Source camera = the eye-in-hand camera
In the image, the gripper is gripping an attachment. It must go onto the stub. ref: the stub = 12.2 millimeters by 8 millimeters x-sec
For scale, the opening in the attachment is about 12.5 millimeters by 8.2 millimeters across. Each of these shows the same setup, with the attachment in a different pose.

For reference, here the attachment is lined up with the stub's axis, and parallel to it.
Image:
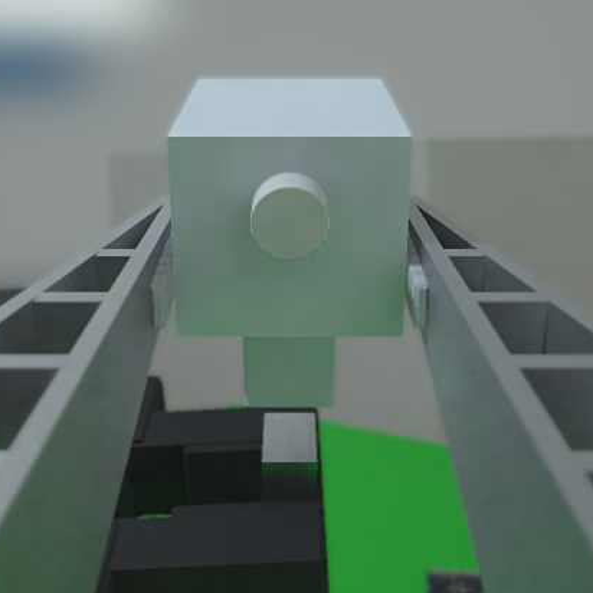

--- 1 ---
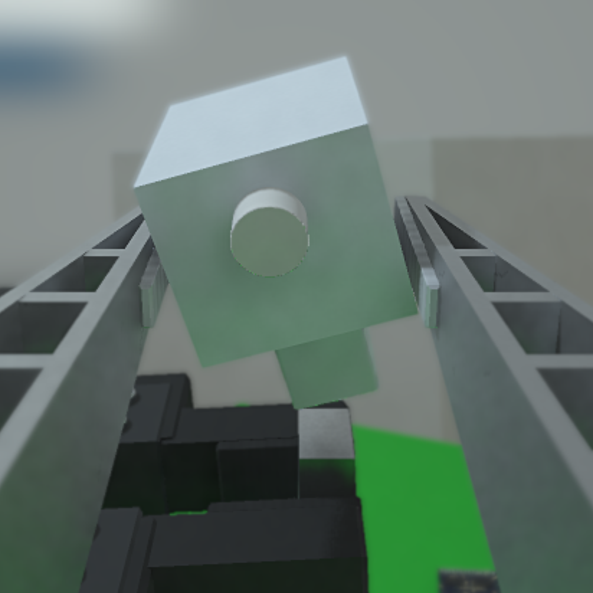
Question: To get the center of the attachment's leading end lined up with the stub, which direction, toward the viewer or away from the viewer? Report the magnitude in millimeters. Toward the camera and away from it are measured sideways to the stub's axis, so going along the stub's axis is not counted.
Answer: 2 mm toward

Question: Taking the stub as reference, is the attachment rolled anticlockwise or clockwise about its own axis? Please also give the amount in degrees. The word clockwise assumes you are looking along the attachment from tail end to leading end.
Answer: 0 degrees
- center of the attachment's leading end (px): (333, 366)
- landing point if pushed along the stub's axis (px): (332, 425)

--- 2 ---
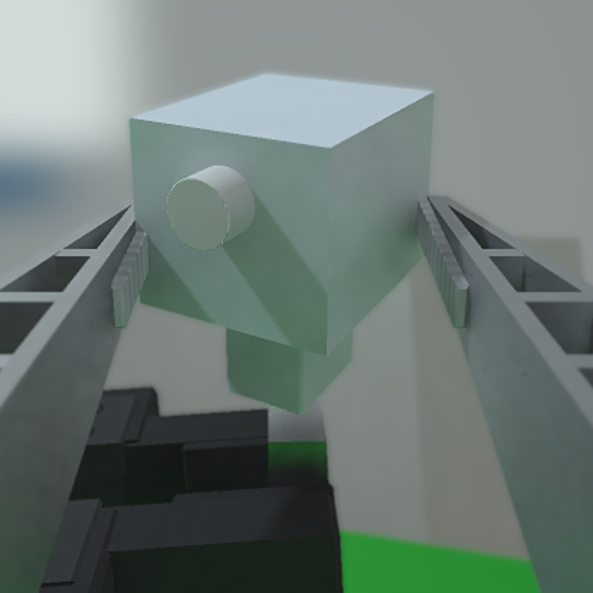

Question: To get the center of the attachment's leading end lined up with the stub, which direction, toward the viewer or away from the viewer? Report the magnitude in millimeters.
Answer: 3 mm toward

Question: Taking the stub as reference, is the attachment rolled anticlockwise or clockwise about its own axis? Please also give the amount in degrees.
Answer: 31 degrees clockwise
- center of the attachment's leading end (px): (291, 375)
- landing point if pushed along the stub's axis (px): (291, 411)

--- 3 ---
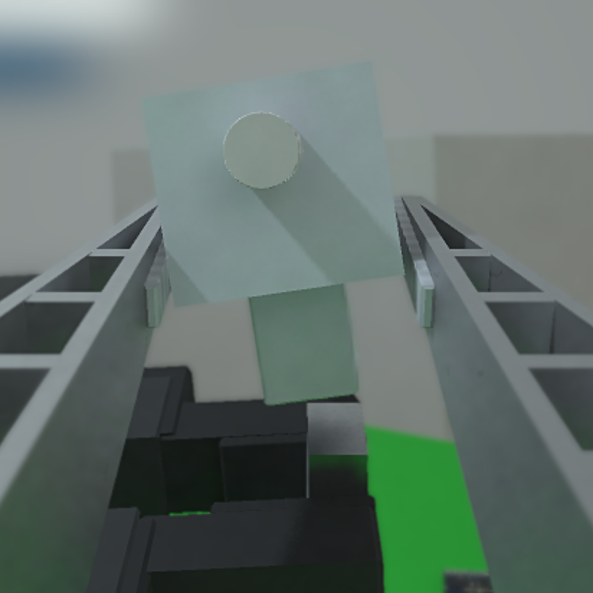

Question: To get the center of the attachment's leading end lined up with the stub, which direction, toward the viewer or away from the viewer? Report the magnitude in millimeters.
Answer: 0 mm

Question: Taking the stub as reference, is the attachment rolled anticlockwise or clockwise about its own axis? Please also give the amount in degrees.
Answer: 3 degrees clockwise
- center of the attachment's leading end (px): (314, 381)
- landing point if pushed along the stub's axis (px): (314, 425)

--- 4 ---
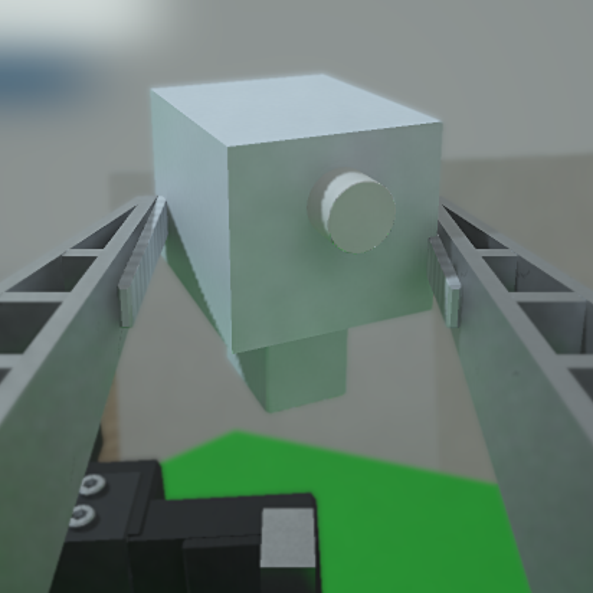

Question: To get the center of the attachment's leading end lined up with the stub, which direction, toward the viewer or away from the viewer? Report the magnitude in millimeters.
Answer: 4 mm toward

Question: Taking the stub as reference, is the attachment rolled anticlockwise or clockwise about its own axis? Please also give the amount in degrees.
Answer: 24 degrees anticlockwise
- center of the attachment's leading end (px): (284, 375)
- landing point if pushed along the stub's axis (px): (285, 518)

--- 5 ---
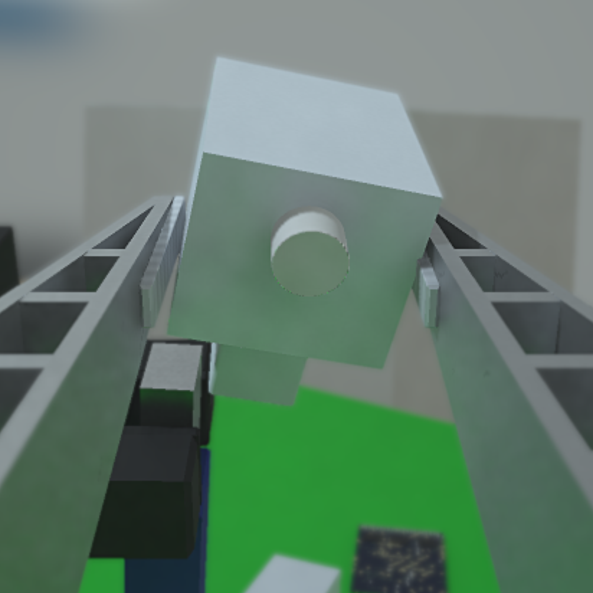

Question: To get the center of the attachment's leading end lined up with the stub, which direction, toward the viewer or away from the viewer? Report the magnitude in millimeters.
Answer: 3 mm away

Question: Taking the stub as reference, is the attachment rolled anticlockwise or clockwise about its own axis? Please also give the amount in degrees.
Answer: 3 degrees anticlockwise
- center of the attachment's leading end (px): (251, 363)
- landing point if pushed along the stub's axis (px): (250, 379)

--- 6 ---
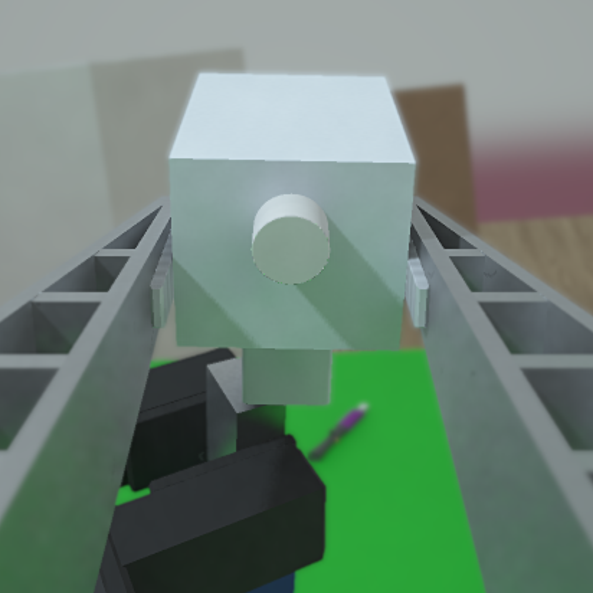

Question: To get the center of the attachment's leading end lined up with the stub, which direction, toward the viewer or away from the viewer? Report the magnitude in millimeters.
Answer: 1 mm toward

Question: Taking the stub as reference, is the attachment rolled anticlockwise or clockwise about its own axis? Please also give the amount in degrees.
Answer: 26 degrees clockwise
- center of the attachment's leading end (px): (286, 369)
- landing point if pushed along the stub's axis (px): (285, 380)

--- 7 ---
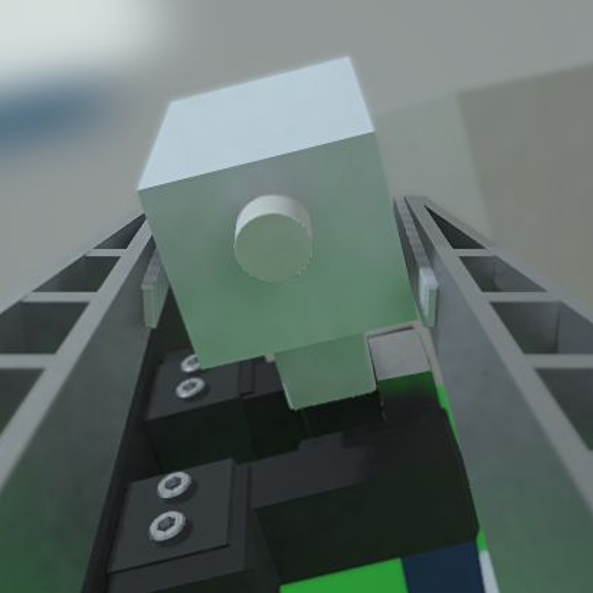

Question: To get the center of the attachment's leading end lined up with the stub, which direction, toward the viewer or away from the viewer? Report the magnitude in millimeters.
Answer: 1 mm away

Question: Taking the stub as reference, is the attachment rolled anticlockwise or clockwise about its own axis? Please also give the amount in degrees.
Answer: 1 degree clockwise
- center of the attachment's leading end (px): (329, 366)
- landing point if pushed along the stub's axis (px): (331, 371)
